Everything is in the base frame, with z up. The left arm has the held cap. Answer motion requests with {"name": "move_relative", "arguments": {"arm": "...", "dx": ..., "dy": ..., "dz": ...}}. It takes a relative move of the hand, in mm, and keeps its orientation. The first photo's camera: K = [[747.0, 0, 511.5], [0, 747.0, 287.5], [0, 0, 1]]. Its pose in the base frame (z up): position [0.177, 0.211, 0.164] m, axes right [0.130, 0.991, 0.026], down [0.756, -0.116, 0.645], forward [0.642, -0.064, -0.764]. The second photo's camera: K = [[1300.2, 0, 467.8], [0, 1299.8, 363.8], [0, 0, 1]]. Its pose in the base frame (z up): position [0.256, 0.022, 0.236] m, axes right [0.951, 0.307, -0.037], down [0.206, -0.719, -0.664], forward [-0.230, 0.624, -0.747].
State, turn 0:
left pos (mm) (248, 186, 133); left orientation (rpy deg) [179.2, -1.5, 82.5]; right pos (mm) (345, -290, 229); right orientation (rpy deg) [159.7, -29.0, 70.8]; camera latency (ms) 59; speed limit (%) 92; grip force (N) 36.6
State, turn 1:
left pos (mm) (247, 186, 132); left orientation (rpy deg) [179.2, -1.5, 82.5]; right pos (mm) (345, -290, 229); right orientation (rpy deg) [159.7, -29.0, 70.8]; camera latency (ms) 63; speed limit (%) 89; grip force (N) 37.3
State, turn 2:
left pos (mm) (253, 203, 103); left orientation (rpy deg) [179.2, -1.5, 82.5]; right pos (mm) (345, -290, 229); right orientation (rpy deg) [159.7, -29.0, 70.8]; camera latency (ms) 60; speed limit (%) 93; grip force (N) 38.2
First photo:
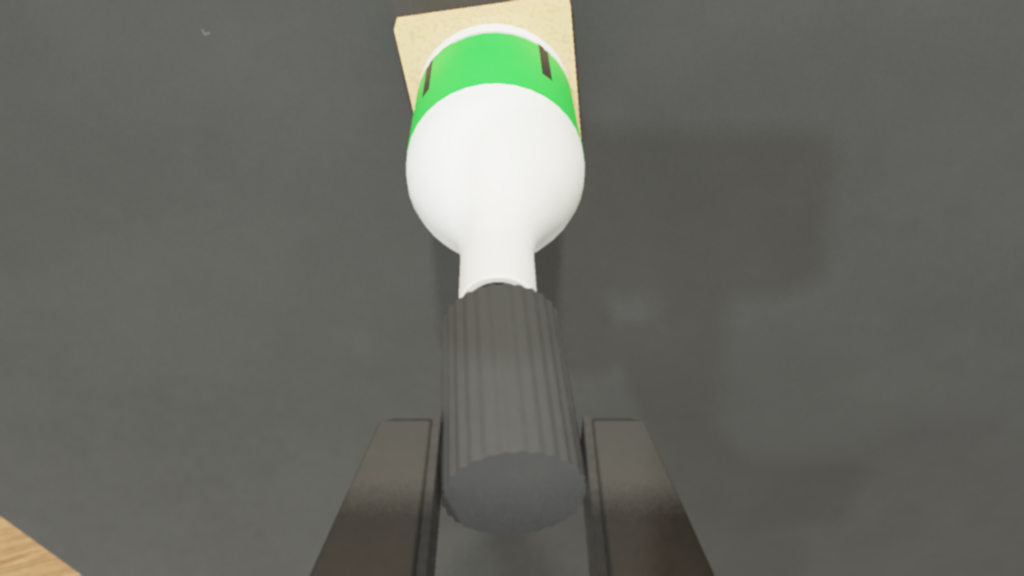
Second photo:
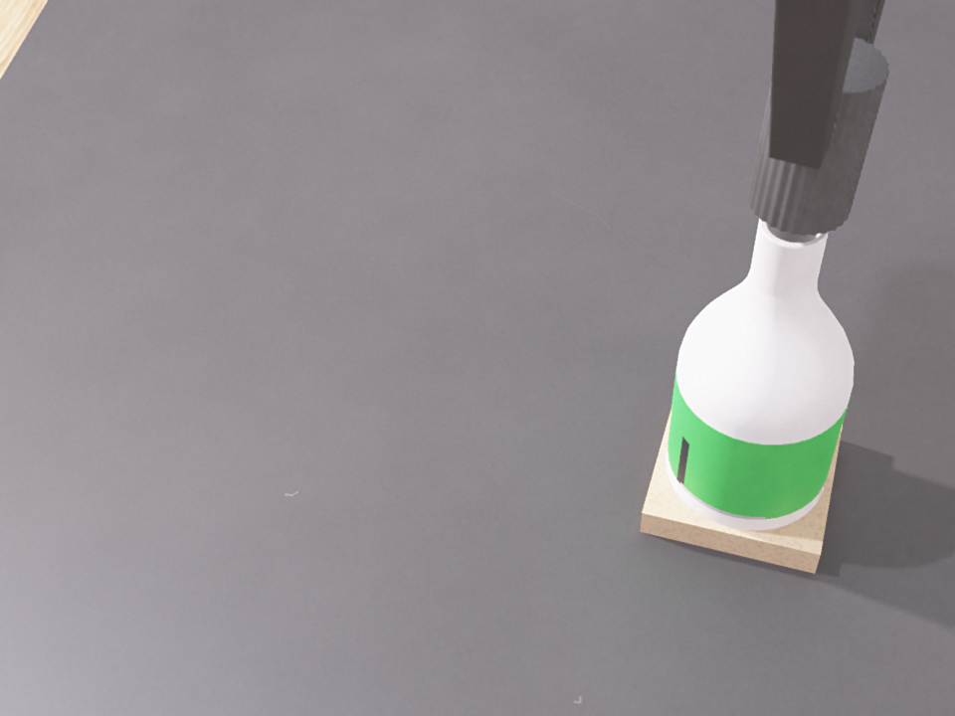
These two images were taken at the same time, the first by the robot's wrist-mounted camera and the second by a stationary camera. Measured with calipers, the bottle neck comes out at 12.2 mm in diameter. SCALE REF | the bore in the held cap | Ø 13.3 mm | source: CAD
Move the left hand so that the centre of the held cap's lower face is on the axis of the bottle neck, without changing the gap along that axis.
{"name": "move_relative", "arguments": {"arm": "left", "dx": 0, "dy": 0, "dz": 0}}

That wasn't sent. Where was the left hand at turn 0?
(248, 186, 133)

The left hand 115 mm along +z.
{"name": "move_relative", "arguments": {"arm": "left", "dx": 0, "dy": 0, "dz": 115}}
